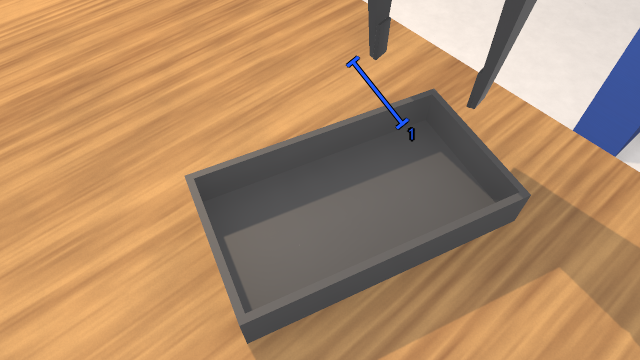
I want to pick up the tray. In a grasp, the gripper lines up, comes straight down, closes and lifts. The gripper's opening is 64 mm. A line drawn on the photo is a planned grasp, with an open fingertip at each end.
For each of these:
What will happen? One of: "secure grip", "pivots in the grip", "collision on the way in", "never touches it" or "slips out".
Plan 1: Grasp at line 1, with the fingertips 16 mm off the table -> secure grip
